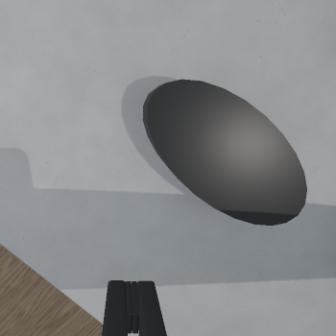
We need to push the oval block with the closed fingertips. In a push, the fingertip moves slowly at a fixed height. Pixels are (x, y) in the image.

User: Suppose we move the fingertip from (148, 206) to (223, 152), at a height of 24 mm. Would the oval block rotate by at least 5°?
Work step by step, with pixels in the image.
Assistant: In the image, it goes mostly right.
The center of mass is at (221, 153).
The push's line passes through the center of mass.
Pushing right, through the center of mass, slides it with almost no turn.
Answer: No.
